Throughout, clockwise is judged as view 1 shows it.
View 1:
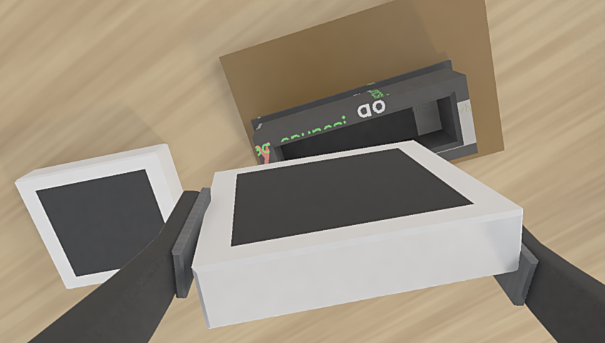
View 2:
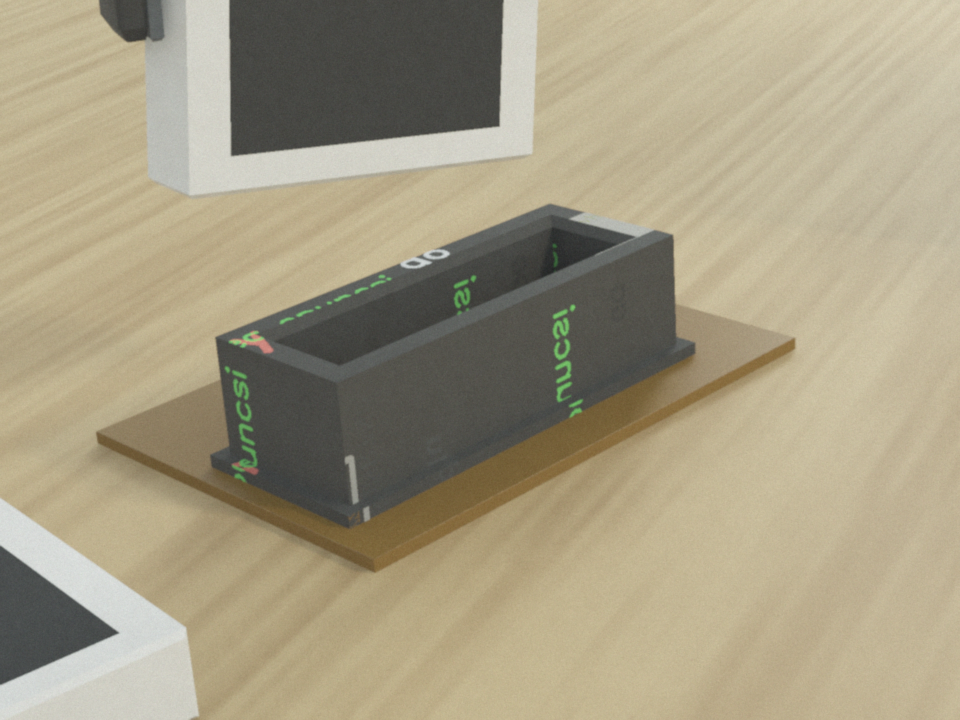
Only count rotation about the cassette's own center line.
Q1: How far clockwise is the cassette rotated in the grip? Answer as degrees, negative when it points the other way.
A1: -10
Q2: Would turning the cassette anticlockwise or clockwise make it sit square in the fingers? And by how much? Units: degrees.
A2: clockwise, 10°
